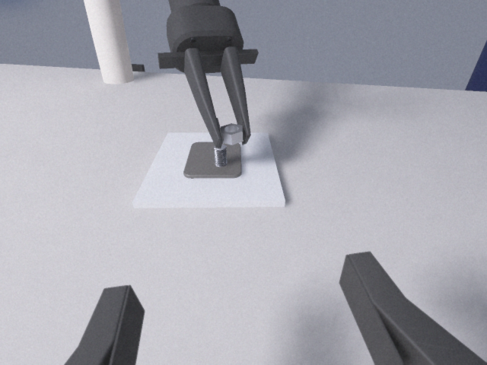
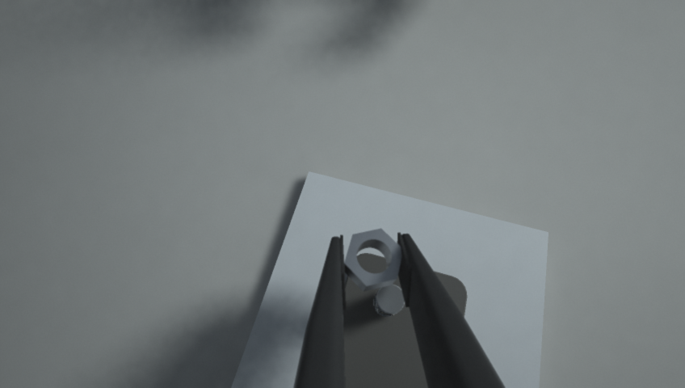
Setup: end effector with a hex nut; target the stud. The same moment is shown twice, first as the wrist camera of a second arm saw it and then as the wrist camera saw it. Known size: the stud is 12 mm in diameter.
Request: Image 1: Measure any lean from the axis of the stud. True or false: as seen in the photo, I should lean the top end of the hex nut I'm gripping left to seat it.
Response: False
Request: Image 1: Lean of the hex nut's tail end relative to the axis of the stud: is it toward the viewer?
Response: Yes
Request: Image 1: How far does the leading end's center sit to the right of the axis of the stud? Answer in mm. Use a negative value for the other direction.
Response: 11.1
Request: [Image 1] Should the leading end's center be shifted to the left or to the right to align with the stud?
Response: Left
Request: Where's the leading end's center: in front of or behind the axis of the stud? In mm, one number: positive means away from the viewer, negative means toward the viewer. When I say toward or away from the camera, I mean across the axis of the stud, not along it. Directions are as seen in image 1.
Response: -9.3
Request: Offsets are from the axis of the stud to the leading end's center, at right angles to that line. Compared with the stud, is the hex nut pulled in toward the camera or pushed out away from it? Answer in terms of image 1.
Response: Pulled in
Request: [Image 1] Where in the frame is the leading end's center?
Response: [232, 139]
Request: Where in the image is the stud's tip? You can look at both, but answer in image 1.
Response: [220, 146]
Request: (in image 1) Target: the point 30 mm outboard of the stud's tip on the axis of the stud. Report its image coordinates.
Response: [219, 115]
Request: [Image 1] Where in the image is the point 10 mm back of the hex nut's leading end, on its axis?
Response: [231, 129]
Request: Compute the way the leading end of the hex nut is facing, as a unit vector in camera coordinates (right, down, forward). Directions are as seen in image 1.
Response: [0.04, 0.79, 0.61]
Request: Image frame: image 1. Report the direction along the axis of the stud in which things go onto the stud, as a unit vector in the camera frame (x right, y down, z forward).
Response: [-0.01, 0.84, 0.54]
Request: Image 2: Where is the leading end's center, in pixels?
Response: [370, 263]
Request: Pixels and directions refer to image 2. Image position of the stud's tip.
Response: [390, 298]
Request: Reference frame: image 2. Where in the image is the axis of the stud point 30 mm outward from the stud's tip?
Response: [401, 288]
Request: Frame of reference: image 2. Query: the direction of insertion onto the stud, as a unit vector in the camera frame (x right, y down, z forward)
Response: [0.01, 0.39, 0.92]
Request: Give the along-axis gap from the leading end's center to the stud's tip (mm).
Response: 11.6
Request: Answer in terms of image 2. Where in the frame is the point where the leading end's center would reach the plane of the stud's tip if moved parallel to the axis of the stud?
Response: [368, 269]
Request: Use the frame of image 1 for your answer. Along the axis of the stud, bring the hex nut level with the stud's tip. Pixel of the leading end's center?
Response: [232, 150]
